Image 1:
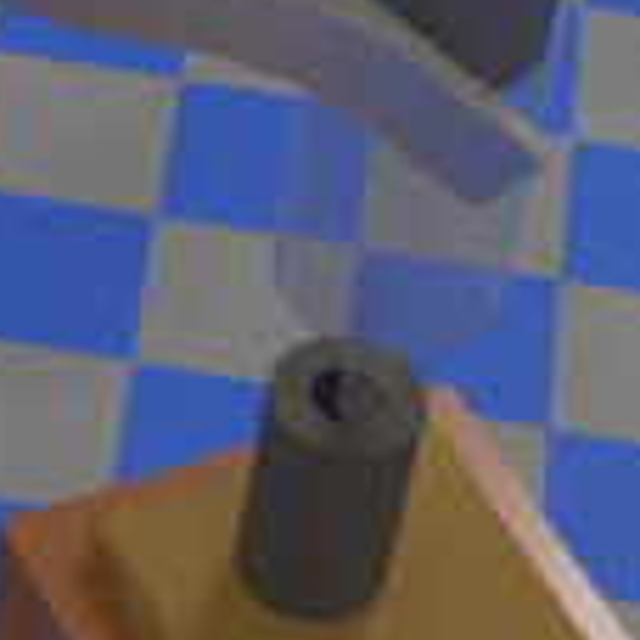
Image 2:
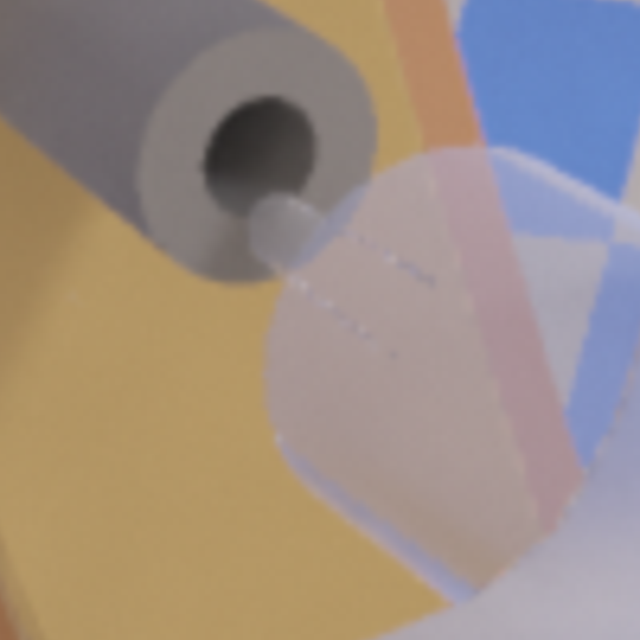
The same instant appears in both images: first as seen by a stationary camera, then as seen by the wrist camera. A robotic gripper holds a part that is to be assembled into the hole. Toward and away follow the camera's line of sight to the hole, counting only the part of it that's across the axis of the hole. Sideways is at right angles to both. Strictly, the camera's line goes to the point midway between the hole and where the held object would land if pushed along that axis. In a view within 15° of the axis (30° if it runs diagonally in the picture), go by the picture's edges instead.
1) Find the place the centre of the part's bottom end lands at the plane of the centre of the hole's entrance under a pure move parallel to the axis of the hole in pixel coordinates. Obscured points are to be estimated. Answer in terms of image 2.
(261, 216)
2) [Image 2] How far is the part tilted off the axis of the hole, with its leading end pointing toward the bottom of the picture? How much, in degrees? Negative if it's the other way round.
1
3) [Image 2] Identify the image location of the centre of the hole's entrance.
(260, 157)
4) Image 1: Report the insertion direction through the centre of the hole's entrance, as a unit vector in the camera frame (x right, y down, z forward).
[-0.03, 0.64, 0.77]
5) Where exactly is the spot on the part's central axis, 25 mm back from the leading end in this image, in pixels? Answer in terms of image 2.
(546, 406)
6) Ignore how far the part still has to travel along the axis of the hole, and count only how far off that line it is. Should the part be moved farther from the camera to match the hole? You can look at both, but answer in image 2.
No
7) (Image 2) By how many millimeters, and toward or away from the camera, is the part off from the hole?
2.1 mm away from the camera.
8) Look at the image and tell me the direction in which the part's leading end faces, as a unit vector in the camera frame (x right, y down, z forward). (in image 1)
[-0.02, 0.67, 0.75]
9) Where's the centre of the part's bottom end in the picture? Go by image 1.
(358, 411)
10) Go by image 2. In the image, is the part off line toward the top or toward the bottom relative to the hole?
Toward the bottom
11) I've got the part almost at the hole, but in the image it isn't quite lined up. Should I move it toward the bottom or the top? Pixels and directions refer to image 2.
top
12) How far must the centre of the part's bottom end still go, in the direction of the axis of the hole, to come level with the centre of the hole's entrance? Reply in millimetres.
1.5 mm
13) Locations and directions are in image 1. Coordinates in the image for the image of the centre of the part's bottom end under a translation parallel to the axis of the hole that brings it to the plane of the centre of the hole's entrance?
(355, 423)
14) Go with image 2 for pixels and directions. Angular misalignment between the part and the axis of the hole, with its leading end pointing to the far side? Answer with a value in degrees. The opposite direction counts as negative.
1
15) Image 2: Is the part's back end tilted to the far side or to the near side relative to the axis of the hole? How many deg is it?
near side, 1 deg
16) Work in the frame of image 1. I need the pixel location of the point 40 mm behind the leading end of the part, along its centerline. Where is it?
(430, 60)
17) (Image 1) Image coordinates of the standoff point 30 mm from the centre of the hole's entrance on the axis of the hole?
(403, 147)
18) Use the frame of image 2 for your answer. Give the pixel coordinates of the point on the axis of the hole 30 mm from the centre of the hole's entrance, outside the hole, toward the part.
(593, 386)
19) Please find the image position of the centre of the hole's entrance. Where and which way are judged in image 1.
(348, 395)
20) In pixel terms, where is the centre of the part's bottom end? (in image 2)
(275, 227)
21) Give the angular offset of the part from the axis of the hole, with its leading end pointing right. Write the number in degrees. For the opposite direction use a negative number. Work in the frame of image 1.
1
